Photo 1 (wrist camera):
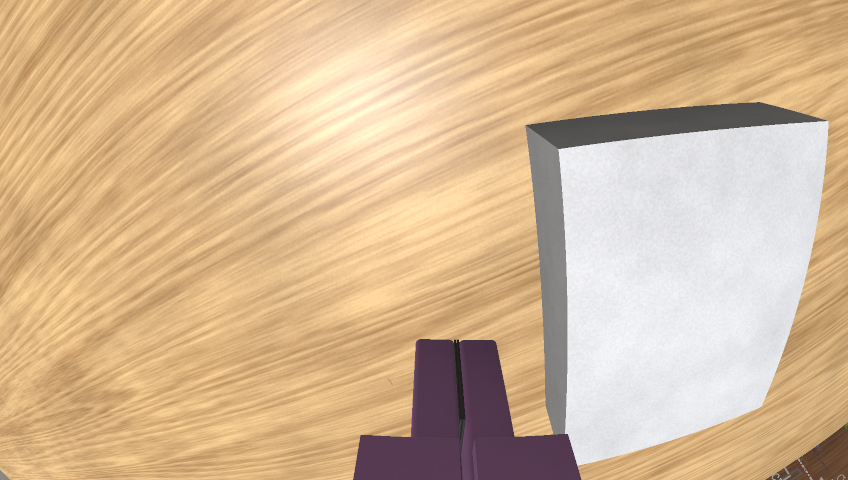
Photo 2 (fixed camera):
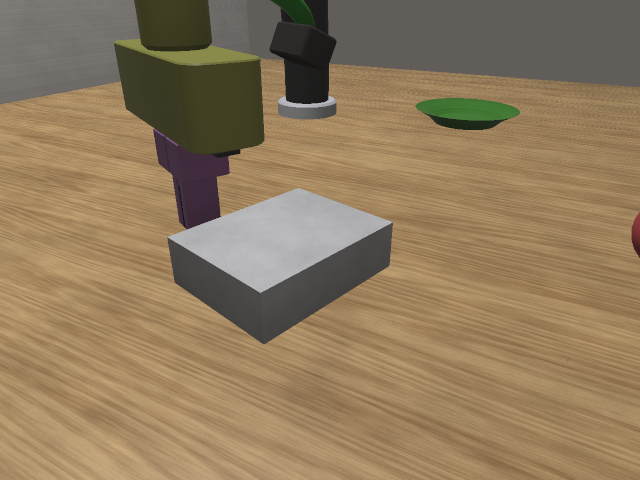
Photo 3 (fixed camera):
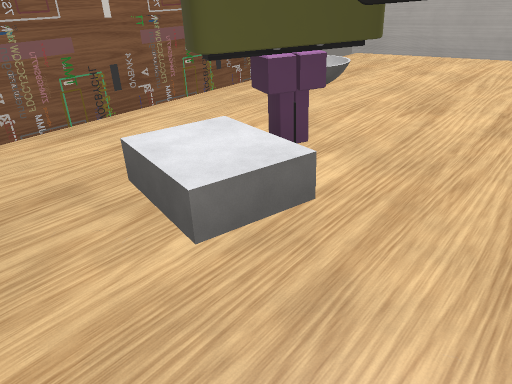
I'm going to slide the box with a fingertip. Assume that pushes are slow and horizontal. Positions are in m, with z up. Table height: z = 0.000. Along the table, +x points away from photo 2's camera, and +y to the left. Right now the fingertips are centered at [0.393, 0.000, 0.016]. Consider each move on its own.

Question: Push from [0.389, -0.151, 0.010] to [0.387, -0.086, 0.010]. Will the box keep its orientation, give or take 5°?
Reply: No.

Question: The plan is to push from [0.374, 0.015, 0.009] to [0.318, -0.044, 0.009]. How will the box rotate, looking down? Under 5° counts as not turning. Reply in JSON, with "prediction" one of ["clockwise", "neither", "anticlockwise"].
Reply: {"prediction": "anticlockwise"}

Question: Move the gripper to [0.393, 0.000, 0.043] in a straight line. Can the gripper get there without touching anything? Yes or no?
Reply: Yes

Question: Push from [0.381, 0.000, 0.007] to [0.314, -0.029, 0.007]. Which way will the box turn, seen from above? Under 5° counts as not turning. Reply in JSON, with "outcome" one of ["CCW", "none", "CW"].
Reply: {"outcome": "CCW"}

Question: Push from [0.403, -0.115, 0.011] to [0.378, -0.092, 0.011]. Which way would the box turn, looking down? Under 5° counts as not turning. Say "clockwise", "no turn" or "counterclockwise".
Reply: no turn

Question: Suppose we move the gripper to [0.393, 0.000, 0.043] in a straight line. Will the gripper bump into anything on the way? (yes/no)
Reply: no

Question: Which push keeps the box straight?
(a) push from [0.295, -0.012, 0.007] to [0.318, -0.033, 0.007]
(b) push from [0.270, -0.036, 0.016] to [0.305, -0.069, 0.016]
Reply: (a)
